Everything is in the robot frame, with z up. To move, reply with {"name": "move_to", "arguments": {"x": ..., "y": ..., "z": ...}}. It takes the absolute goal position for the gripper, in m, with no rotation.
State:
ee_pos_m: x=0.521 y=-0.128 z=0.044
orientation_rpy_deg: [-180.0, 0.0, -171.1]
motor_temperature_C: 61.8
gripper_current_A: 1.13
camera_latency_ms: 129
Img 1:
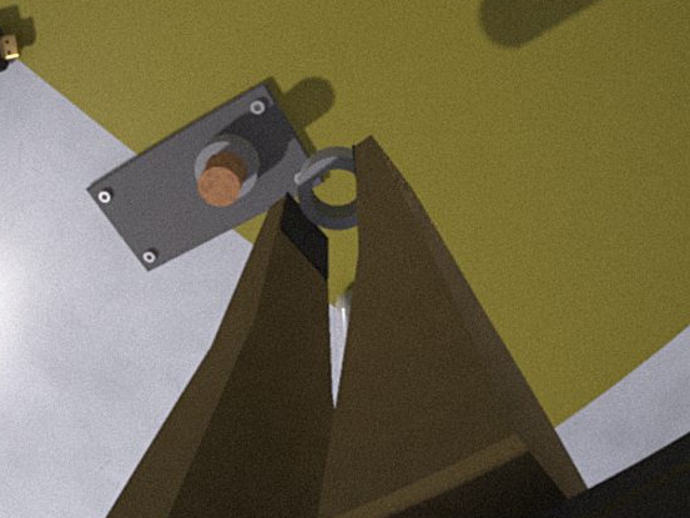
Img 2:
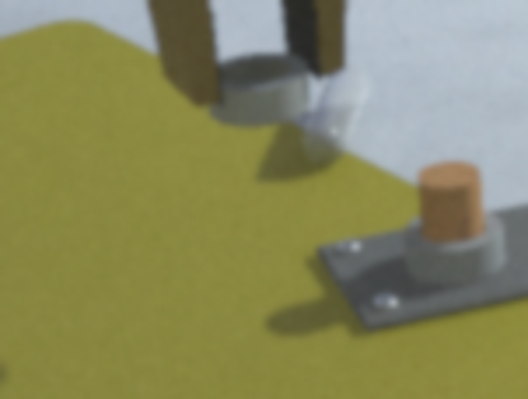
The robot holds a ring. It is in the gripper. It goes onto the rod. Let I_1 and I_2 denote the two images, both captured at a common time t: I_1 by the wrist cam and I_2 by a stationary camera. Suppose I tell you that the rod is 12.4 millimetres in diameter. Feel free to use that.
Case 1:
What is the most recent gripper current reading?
1.13 A

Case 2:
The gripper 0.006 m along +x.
{"name": "move_to", "arguments": {"x": 0.527, "y": -0.128, "z": 0.044}}
